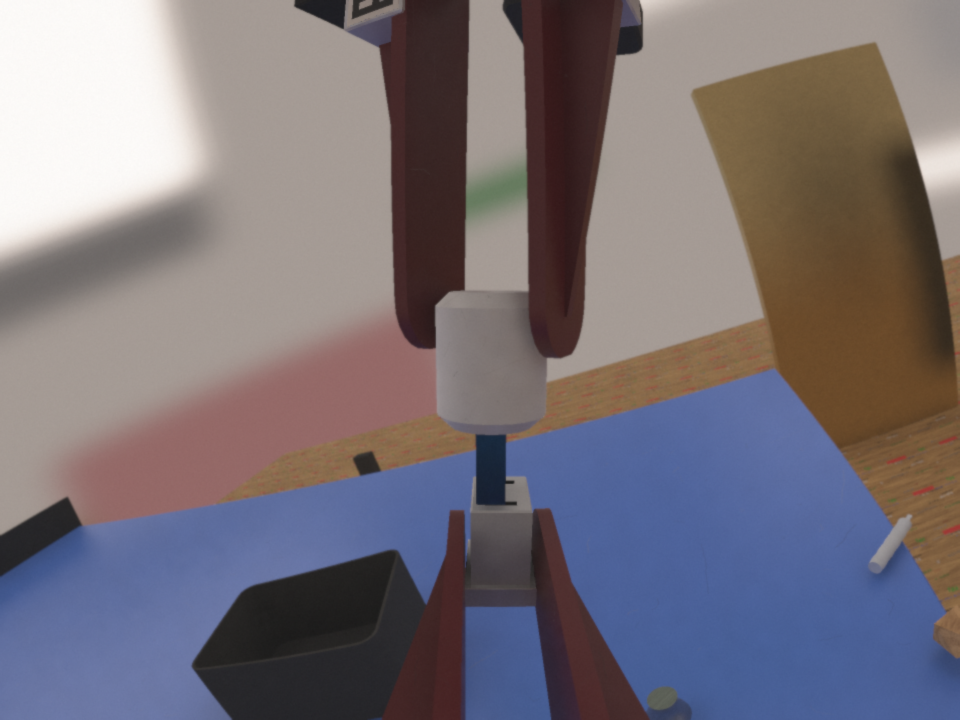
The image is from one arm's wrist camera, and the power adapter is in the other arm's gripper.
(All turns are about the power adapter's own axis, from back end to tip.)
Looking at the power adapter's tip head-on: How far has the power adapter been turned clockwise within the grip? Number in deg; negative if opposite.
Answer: 26.0
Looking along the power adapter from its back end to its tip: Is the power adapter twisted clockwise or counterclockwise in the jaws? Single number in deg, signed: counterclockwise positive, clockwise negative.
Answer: 26.0
